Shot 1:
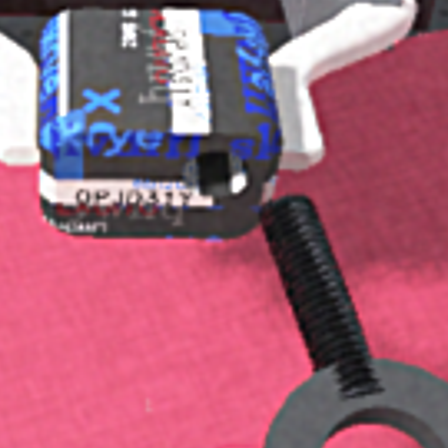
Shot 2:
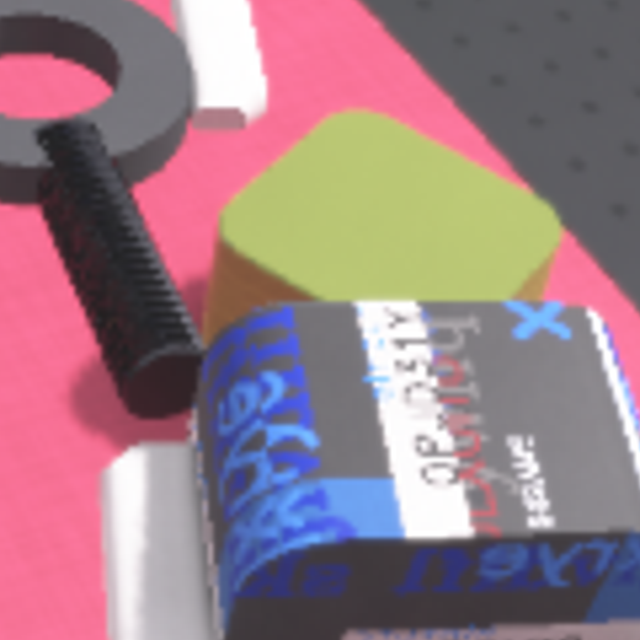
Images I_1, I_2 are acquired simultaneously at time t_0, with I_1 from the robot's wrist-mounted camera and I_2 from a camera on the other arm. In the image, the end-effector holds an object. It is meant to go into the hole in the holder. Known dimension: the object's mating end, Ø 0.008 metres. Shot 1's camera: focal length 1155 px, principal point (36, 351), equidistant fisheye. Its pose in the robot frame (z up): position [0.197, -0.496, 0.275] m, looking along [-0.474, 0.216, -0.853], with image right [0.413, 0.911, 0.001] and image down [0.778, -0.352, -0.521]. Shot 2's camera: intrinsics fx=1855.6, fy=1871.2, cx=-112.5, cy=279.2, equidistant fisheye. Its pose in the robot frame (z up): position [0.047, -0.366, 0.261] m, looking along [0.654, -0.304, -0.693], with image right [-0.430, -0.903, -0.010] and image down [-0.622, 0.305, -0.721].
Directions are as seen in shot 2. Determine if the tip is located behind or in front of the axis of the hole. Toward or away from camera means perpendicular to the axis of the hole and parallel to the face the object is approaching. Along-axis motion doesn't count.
Behind
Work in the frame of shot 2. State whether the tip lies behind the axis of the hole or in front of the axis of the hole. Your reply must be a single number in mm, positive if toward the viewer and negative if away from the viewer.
-1.8
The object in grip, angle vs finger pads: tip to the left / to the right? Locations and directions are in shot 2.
Right
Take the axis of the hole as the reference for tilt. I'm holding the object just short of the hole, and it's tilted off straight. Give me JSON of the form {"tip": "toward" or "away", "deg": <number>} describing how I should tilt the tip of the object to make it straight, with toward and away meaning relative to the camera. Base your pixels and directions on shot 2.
{"tip": "away", "deg": 2}
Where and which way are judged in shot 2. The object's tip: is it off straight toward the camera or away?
Toward, by 2°.
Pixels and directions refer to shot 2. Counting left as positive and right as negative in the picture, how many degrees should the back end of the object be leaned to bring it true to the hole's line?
-13°
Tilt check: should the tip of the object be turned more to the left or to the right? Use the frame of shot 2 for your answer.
left
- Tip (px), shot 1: (286, 210)
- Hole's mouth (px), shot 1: (215, 174)
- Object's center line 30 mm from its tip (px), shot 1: (358, 406)
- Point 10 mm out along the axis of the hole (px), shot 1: (221, 232)
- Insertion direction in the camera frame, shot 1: [0.02, -0.83, 0.56]
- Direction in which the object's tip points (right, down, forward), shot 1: [-0.19, -0.85, 0.49]
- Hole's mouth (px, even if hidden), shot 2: (307, 370)
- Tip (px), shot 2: (168, 386)
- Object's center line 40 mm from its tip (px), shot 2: (31, 82)
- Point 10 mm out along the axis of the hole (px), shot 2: (288, 273)
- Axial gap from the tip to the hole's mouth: 2.1 mm
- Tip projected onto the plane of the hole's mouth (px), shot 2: (171, 408)
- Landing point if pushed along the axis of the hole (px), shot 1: (284, 198)
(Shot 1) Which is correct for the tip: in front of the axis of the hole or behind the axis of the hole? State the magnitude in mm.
Behind, 6.4 mm
